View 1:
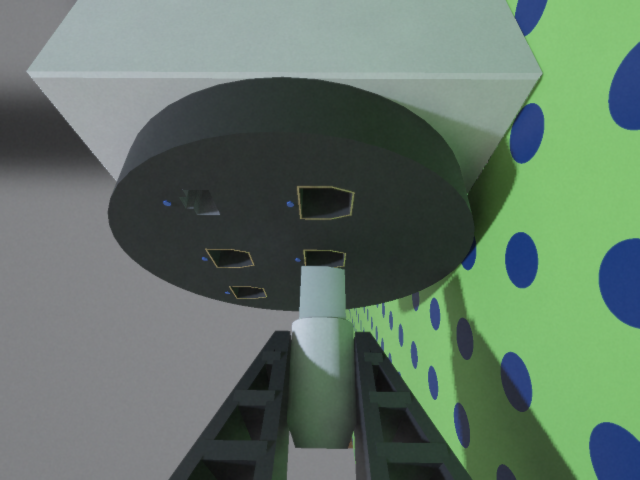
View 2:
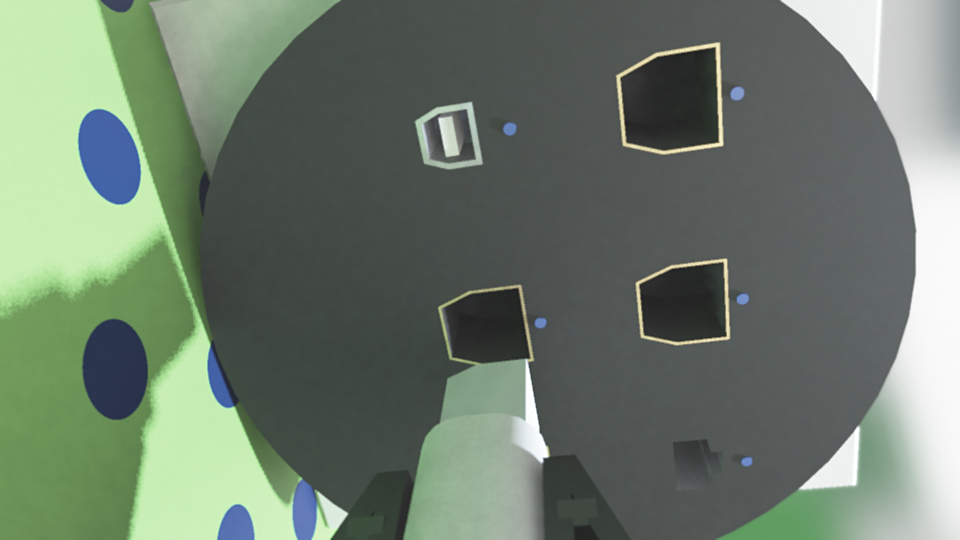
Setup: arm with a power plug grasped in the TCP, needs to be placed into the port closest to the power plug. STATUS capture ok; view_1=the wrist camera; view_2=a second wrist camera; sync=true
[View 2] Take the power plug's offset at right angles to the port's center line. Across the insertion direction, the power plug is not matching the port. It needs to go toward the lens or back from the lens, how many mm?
Toward the lens, 7.7 mm.
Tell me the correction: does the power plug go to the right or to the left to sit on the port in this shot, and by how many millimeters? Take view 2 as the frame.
To the left, 2.6 millimeters
